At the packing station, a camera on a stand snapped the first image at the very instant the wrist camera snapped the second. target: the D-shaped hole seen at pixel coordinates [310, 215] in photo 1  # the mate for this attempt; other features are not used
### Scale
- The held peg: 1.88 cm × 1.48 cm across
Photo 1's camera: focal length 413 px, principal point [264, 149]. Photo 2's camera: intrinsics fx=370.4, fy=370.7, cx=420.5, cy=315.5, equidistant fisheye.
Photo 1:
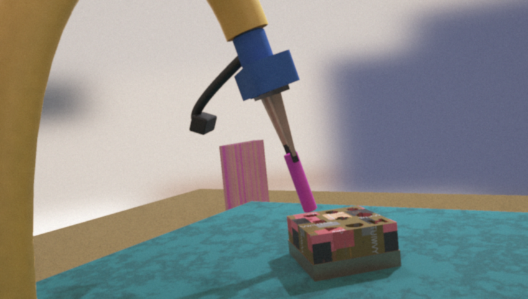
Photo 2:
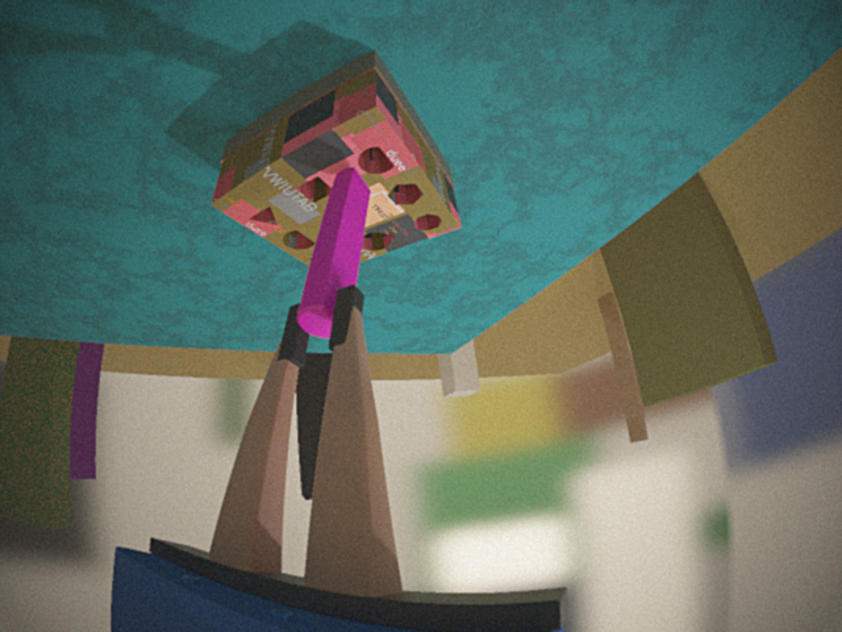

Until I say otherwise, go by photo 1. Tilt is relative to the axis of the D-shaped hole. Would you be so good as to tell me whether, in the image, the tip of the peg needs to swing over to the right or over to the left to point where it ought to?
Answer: It needs to swing 14° over to the left.
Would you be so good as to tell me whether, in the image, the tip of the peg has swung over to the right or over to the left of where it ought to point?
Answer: It has swung 14° over to the right.
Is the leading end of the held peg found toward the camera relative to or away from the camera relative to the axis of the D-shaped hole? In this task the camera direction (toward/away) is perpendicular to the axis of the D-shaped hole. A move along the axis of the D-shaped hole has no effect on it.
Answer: Toward
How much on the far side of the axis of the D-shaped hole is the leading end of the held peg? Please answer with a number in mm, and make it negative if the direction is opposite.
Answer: -12.3
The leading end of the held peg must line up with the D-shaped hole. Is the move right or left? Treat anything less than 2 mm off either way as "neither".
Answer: neither
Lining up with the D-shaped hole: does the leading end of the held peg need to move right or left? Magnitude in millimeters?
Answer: Left, 1.3 mm
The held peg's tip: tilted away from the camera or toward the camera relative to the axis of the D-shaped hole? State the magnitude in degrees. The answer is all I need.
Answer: Away, 4 degrees
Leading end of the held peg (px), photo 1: [310, 210]
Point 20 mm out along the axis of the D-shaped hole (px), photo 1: [308, 201]
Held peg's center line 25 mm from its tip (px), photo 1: [304, 192]
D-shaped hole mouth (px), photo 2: [377, 160]
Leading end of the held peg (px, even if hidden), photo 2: [353, 182]
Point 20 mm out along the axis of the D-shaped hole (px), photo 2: [378, 190]
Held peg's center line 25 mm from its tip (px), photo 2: [345, 215]
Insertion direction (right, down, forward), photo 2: [-0.11, -0.92, 0.37]
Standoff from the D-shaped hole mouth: 10.4 mm
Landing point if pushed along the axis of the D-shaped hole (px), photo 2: [353, 167]
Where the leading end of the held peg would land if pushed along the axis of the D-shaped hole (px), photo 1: [311, 217]
